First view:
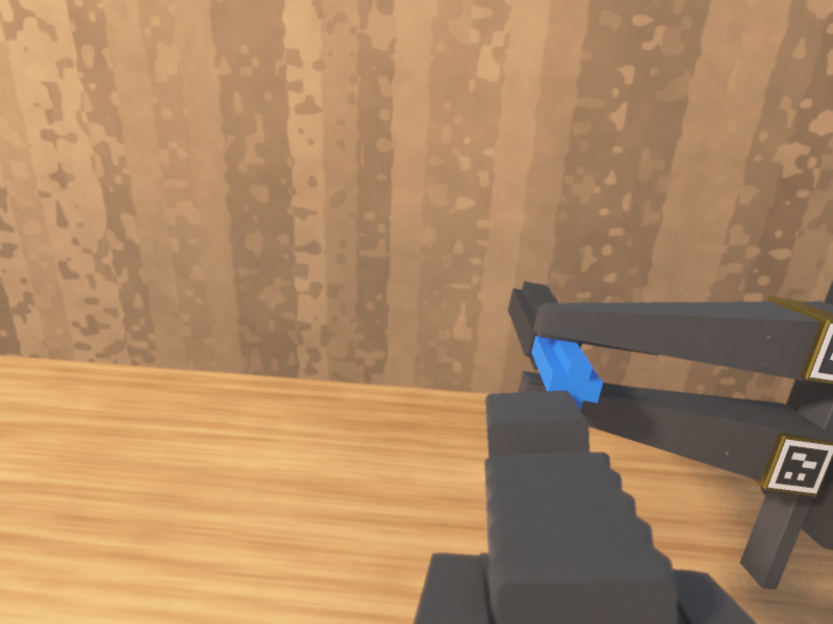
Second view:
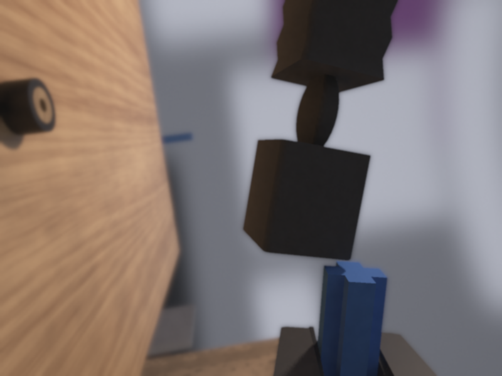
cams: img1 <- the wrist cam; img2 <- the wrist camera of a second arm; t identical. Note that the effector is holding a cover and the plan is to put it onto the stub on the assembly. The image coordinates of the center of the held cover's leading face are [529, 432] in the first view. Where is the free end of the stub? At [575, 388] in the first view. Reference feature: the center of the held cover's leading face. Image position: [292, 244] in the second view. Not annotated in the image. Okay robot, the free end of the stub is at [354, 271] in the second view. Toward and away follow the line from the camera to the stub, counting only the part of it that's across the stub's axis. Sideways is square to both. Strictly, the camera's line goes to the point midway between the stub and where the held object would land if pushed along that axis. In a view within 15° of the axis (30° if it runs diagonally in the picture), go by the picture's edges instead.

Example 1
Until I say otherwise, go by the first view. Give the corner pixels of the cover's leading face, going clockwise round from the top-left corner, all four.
[484, 393], [570, 389], [574, 471], [489, 474]
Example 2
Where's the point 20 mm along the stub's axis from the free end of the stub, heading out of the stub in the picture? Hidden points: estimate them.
[594, 424]
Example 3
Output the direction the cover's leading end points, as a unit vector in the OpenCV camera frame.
[0.10, -0.14, 0.99]
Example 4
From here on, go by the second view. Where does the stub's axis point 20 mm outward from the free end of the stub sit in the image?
[363, 177]
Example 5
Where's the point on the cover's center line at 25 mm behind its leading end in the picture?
[311, 138]
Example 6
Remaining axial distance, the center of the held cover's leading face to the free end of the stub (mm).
2.5 mm
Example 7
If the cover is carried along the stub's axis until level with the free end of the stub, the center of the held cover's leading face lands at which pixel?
[291, 254]
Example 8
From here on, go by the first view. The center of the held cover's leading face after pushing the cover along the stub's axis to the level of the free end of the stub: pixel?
[528, 427]
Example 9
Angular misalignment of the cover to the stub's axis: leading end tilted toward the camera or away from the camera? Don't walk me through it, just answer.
Away
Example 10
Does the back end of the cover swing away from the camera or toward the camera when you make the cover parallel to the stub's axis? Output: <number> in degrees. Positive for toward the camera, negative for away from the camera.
-7
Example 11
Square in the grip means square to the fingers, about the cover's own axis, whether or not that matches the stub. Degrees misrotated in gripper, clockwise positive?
-8°
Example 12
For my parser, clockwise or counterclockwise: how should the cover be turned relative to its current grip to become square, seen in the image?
clockwise
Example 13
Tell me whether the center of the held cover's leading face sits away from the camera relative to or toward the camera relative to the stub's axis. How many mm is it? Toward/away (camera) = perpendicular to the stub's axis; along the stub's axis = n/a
Away, 5.8 mm
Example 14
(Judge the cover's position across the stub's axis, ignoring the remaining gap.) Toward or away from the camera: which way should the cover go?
Toward the camera
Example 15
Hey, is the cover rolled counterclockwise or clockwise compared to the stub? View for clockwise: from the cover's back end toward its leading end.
Counterclockwise
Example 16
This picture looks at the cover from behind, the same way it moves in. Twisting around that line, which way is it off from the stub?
Counterclockwise.
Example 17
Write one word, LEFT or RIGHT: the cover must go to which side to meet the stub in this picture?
RIGHT
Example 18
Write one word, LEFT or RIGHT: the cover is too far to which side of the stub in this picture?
LEFT
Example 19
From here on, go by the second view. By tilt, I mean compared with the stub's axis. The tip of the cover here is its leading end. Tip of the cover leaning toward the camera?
Yes
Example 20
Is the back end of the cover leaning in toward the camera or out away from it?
away
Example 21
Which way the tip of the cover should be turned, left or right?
It should be turned to the right.
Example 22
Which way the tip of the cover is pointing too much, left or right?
It points too much to the left.
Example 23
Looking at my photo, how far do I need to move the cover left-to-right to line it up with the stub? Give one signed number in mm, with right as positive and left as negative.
+13.9 mm
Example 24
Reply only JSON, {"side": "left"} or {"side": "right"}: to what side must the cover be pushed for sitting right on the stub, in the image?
{"side": "right"}
